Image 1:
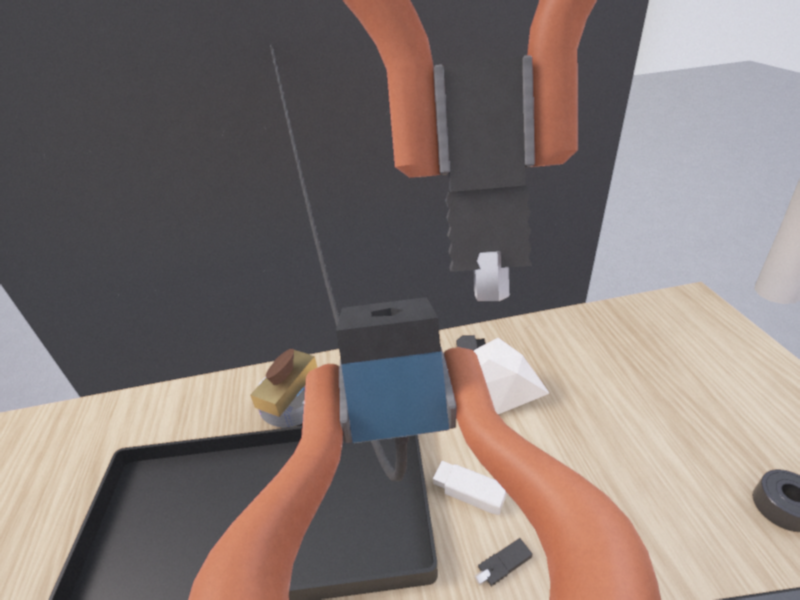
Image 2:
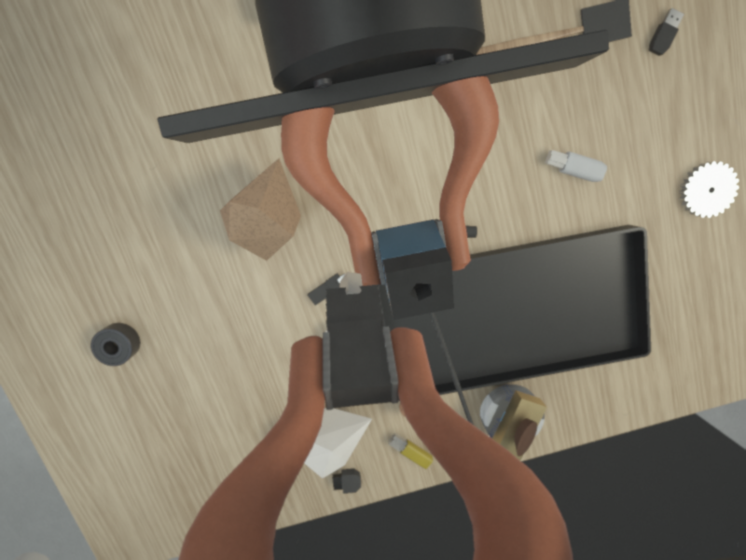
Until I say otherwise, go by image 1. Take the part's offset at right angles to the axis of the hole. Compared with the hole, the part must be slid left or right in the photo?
Left
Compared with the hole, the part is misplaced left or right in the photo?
Right
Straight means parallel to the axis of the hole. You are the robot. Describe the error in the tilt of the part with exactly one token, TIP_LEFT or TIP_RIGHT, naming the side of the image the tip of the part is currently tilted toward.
TIP_LEFT
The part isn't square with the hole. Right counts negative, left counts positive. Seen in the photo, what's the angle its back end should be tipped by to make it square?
1.7°
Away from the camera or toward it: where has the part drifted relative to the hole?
Toward it
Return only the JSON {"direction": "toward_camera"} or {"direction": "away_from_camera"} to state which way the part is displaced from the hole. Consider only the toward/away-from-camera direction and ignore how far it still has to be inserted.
{"direction": "toward_camera"}
